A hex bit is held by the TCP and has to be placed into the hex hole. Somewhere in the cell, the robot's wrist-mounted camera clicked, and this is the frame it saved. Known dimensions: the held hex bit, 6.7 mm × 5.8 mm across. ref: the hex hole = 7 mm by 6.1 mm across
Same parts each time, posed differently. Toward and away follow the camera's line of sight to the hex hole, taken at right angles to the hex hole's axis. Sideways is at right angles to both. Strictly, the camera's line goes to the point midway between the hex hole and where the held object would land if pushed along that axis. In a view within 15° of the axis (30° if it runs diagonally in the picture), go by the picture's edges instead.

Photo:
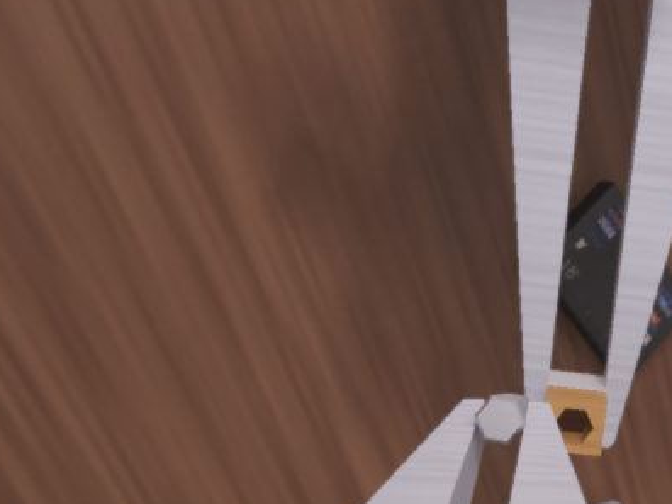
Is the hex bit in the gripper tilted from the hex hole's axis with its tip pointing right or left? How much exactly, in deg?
1° left
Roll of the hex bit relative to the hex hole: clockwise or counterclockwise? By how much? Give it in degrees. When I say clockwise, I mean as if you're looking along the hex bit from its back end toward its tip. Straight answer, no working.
4° clockwise
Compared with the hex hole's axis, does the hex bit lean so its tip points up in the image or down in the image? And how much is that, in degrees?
11° down
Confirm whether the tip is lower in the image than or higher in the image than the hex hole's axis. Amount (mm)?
3 mm higher
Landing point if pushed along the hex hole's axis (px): [516, 410]
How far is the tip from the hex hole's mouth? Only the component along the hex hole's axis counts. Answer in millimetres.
Unclear from nearly end-on: about 0 to 4 mm. A look from the side would settle it.

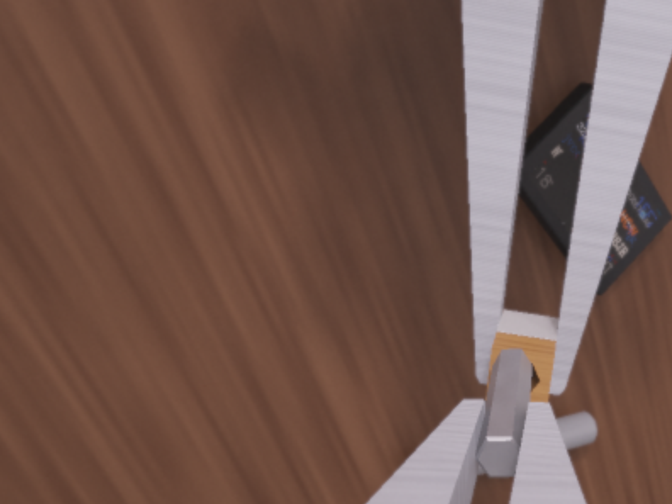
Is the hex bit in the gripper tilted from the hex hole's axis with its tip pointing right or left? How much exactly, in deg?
2° left
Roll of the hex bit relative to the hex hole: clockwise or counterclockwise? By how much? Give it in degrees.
10° counterclockwise
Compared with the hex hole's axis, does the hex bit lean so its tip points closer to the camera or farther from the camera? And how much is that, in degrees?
1° farther
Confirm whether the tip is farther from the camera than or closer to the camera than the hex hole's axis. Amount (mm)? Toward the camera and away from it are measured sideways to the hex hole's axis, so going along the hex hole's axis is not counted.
2 mm closer
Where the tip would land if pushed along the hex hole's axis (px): [512, 363]
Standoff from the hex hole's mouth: 1 mm

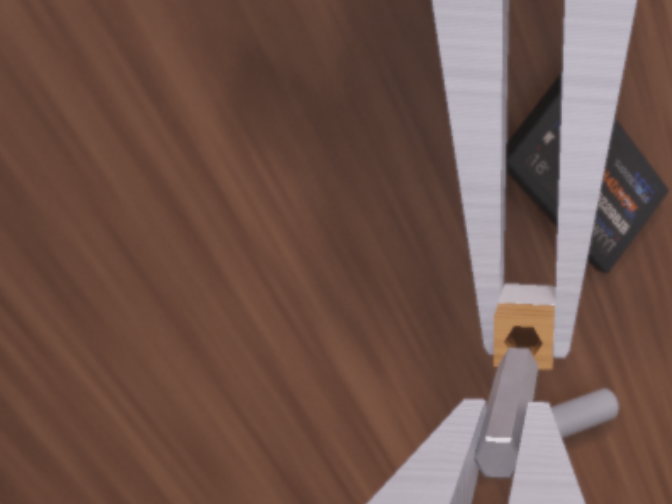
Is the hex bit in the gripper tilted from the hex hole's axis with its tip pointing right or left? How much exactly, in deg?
0°
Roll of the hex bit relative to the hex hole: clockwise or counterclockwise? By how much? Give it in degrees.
0°
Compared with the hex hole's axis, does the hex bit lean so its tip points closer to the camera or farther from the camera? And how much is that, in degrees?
0°
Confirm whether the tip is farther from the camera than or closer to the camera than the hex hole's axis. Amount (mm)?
0 mm
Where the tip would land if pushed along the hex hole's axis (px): [523, 342]
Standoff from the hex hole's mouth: 12 mm

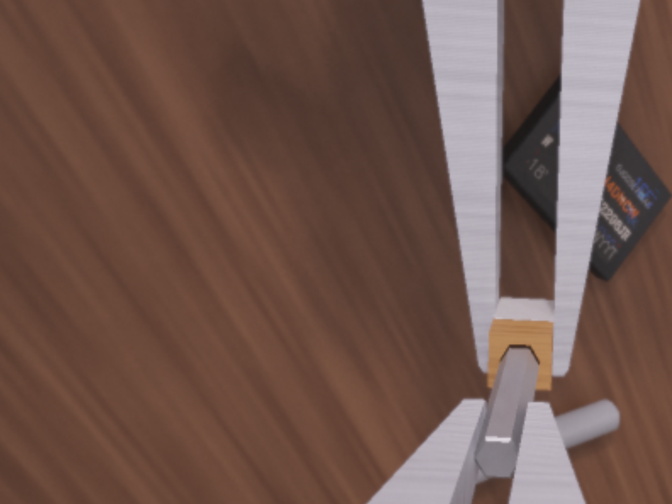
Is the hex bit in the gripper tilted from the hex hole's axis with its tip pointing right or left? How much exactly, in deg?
0°
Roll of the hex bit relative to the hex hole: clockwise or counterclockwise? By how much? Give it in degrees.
0°
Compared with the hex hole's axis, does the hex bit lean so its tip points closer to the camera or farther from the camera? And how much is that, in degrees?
0°
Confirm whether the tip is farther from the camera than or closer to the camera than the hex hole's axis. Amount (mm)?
0 mm
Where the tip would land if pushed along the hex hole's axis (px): [520, 361]
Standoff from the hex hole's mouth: 1 mm

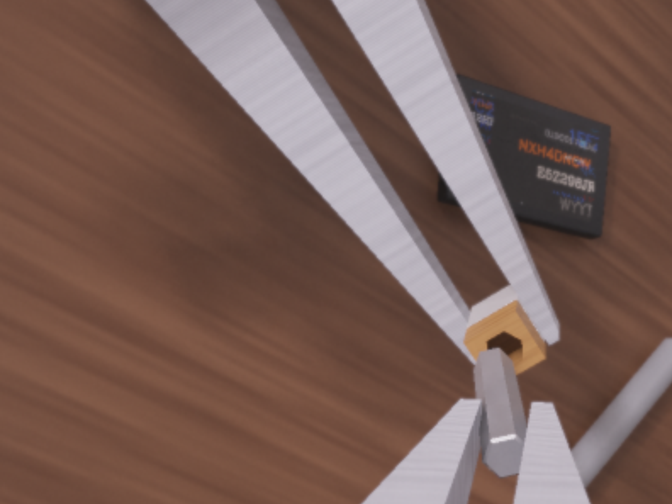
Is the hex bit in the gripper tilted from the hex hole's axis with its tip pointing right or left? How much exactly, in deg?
5° left
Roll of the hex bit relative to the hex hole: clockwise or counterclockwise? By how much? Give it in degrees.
20° clockwise
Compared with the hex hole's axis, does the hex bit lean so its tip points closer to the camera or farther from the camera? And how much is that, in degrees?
1° farther
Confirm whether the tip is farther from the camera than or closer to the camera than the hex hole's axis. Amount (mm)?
1 mm farther
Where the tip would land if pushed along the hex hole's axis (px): [494, 355]
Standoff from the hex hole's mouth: 5 mm

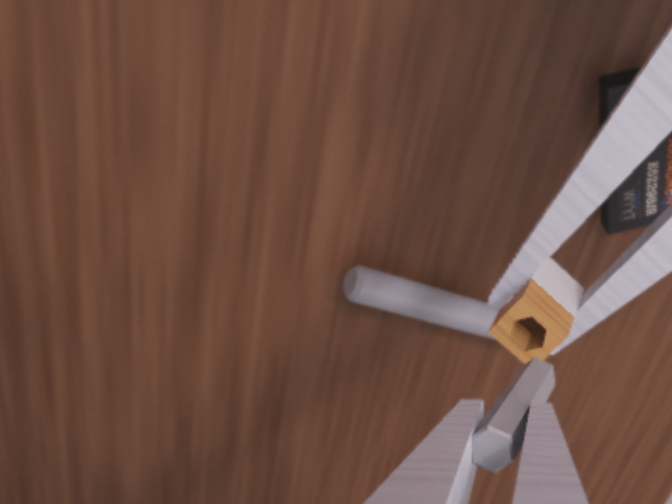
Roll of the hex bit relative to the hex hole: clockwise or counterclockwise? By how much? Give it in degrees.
20° counterclockwise
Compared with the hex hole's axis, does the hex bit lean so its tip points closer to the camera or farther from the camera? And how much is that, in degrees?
11° farther
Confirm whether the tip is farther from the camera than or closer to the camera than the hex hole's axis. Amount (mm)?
2 mm farther
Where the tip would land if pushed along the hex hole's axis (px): [546, 350]
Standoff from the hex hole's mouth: 10 mm

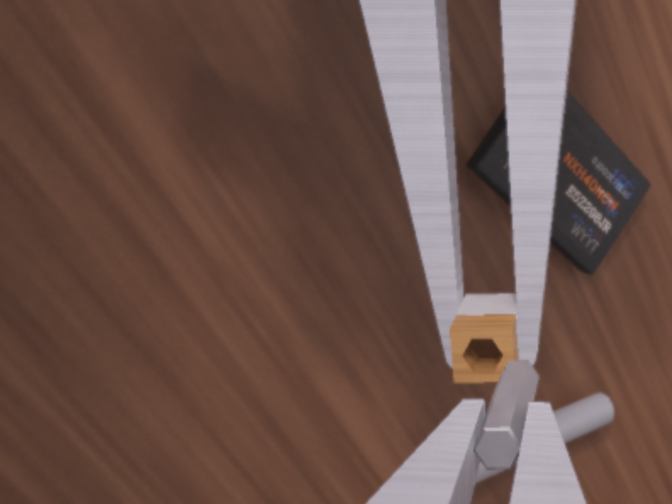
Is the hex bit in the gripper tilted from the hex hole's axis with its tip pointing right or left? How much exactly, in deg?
2° right
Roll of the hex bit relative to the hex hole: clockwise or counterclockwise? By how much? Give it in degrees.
0°
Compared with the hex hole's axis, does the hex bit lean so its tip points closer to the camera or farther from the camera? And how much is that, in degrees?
5° farther
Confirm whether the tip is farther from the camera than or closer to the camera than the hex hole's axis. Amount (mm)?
1 mm farther
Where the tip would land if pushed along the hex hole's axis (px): [520, 369]
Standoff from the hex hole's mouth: 4 mm

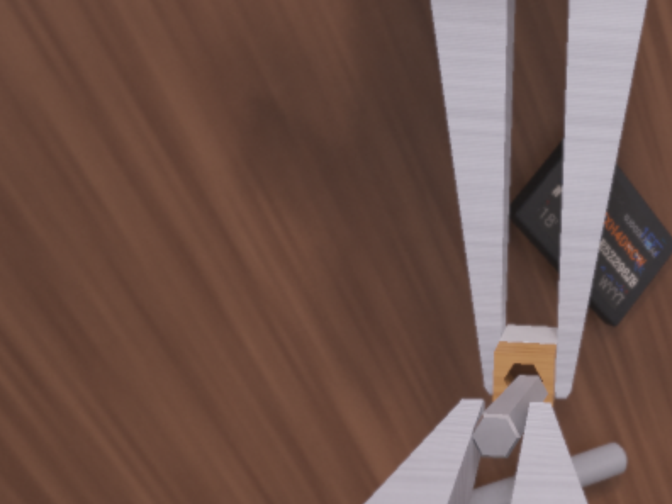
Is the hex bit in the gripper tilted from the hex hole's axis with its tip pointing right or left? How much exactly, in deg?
4° right
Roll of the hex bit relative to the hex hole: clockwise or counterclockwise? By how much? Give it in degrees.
0°
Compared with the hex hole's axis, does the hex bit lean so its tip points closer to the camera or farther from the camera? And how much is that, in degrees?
6° farther
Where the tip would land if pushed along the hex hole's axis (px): [532, 380]
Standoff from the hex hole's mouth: 8 mm
